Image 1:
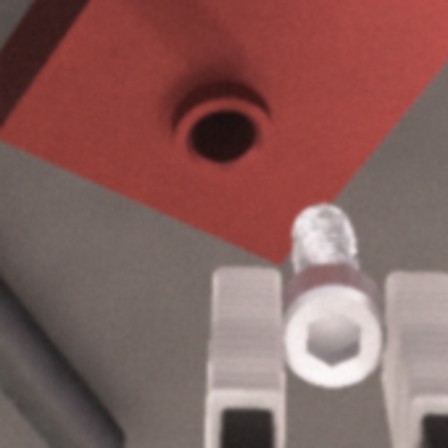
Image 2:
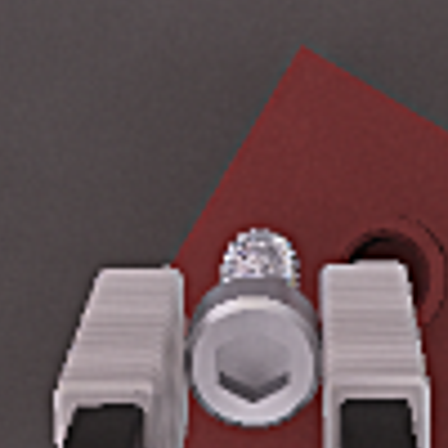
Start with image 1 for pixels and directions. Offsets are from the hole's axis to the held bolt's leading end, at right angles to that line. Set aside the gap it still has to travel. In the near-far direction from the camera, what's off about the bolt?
It's too far from the camera.

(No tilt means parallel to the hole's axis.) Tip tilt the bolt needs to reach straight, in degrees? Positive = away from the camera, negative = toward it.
-18°

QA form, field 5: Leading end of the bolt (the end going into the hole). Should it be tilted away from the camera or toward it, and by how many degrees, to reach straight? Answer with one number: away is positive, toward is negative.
-18°

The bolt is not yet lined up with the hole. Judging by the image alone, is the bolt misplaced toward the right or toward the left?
Toward the right

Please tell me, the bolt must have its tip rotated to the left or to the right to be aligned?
To the left.
